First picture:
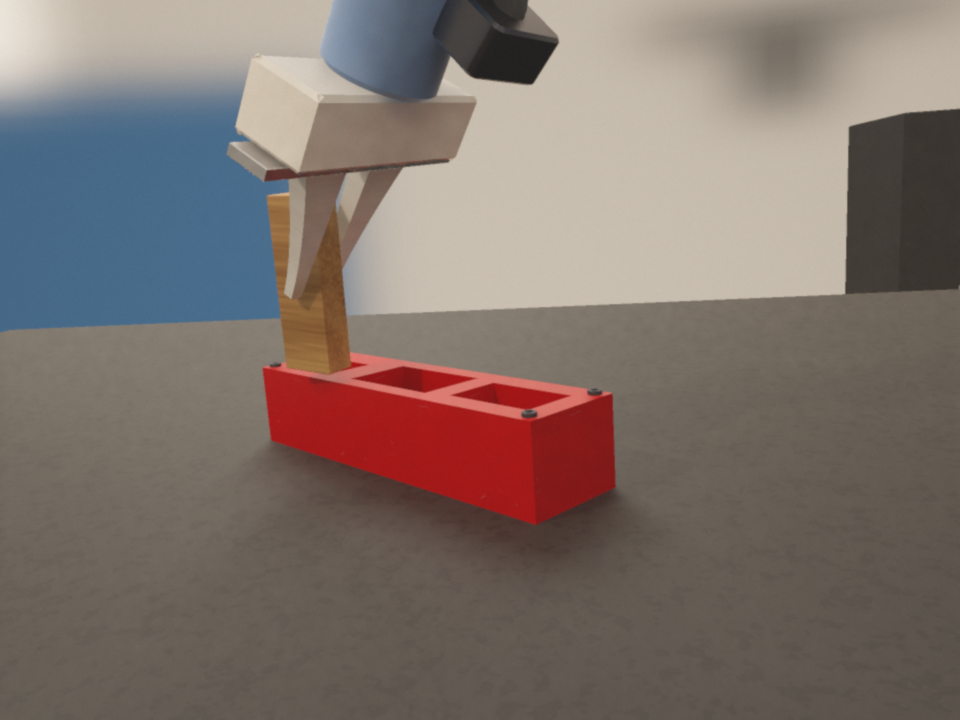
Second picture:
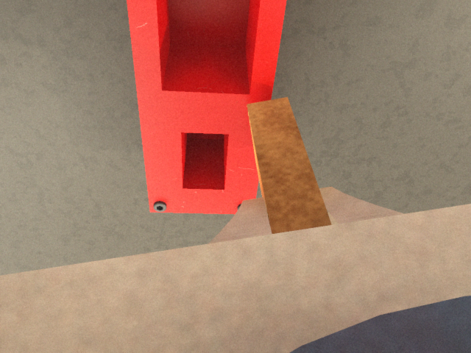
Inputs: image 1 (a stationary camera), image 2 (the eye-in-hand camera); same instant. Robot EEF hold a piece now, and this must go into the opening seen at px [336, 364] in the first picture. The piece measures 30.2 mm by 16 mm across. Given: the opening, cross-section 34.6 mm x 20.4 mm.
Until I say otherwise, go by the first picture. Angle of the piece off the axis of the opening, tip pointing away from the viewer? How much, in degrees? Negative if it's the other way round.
5

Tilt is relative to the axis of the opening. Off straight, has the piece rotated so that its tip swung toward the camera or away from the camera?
Away from the camera

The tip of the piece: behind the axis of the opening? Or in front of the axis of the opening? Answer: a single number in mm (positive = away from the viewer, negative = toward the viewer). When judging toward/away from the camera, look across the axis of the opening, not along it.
-35.2

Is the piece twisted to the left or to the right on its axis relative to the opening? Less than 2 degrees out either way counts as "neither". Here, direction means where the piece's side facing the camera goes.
right

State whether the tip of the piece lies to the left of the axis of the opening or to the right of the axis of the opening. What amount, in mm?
left, 9.3 mm

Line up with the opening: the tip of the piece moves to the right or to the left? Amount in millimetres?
right, 9.3 mm
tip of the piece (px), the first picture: (318, 367)
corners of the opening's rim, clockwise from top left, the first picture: (303, 365), (333, 358), (369, 364), (338, 371)
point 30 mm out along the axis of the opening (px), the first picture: (330, 311)
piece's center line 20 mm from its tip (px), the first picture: (314, 330)
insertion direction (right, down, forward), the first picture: [0.06, 0.98, 0.20]
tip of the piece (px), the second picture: (270, 131)
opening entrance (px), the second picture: (204, 163)
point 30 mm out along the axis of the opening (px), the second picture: (202, 212)
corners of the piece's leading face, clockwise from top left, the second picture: (246, 103), (287, 96), (292, 156), (255, 163)
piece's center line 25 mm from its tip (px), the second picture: (280, 170)
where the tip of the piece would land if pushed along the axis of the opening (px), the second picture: (269, 122)
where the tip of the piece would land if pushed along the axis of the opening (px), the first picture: (320, 379)
